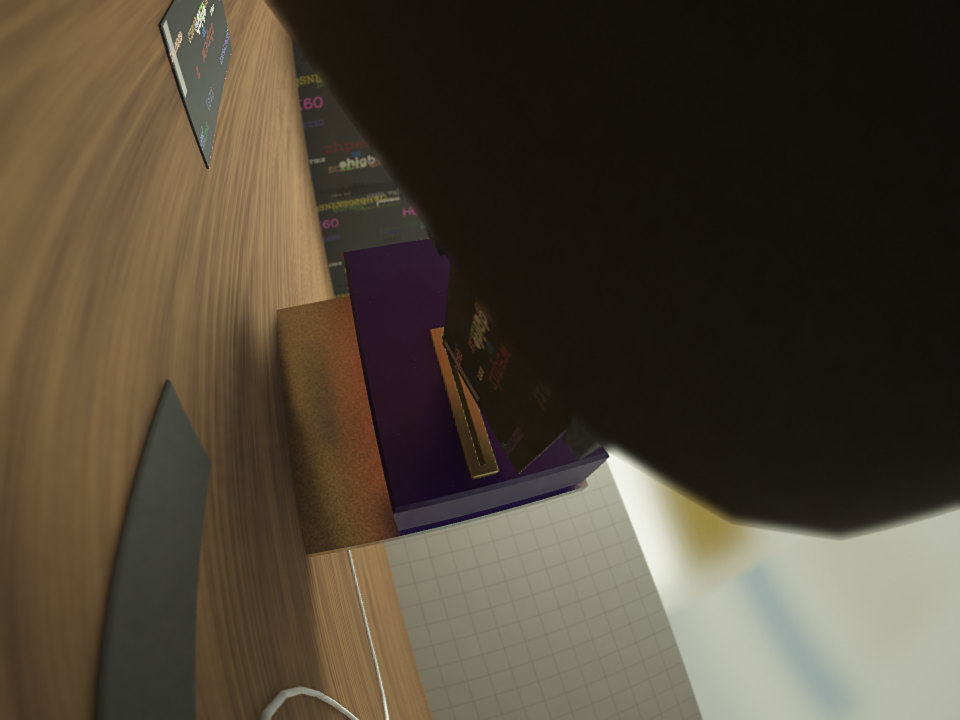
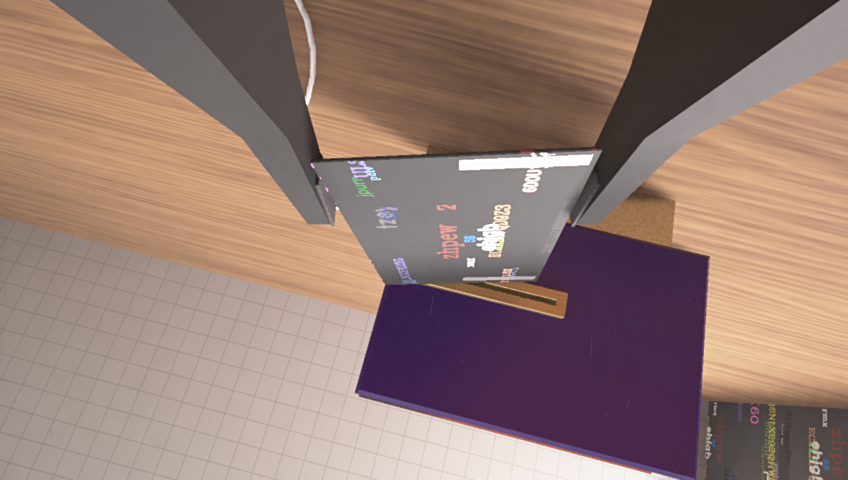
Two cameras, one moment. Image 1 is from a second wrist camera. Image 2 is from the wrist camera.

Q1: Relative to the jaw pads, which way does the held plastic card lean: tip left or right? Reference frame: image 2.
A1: Right
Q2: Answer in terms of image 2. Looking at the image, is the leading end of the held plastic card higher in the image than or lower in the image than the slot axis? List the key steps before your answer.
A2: Tip at (459, 282), slot at (483, 285)
Gap along the axis ≈ 8.5 mm
Pushed straight in, it lands at (457, 287)
Its miss has a component of 2.0 px toward the bottom of the picture
Scale that way ≈ 2.61 px/mm
Offset = 2.0 / 2.61 = 0.8 mm
So: Lower
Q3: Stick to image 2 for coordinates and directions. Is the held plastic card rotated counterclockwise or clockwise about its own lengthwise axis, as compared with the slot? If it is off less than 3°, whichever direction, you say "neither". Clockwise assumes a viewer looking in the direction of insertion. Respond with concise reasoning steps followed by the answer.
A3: Across its tip, its midline runs from (388, 283) to (532, 280)
Matched to the slot, that would run from (391, 267) to (531, 297)
So it's rolled about 14° counterclockwise
So: Counterclockwise
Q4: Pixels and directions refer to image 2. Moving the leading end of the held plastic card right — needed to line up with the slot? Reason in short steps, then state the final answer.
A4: Tip at (459, 282), slot at (483, 285)
Gap along the axis ≈ 8.5 mm
Pushed straight in, it lands at (457, 287)
Its miss has a component of 26.5 px left
Scale that way ≈ 2.66 px/mm
Offset = 26.5 / 2.66 = 10.0 mm
So: Yes
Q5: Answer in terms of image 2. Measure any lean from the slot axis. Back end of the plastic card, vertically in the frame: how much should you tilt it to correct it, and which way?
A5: 3°, down
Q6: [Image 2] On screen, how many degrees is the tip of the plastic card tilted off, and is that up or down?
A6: 3°, down
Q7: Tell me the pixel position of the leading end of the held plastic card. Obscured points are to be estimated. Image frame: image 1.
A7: (479, 406)
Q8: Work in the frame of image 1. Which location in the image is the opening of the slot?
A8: (462, 395)
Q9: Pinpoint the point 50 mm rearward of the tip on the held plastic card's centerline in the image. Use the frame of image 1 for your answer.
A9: (501, 346)
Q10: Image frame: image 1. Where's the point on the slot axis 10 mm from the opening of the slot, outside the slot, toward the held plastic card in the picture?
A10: (464, 383)
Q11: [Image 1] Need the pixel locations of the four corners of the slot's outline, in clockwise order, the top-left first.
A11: (441, 335), (446, 335), (485, 462), (479, 463)
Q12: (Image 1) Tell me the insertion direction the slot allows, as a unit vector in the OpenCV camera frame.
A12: [-0.11, 0.50, 0.86]
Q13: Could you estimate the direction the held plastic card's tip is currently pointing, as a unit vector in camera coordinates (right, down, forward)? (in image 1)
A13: [-0.11, 0.40, 0.91]
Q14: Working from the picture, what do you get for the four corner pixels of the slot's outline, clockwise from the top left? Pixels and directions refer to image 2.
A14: (414, 265), (555, 300), (554, 305), (413, 270)
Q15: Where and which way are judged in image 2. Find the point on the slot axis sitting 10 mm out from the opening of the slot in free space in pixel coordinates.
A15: (487, 279)
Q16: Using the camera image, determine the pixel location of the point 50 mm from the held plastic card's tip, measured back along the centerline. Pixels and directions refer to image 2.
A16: (456, 228)
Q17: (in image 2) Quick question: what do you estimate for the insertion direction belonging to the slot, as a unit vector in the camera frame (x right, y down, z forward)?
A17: [-0.01, 0.31, 0.95]
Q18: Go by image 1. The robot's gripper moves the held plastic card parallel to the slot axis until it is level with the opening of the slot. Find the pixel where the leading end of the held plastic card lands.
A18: (477, 416)
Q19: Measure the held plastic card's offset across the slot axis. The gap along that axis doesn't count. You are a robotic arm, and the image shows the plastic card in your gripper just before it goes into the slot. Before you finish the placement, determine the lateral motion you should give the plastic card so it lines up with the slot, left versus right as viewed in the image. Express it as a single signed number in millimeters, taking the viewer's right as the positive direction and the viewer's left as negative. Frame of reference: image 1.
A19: -7.1 mm
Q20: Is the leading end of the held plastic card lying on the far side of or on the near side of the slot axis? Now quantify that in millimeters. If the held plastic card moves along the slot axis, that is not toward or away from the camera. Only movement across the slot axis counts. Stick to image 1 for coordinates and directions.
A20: Near side, 7.0 mm
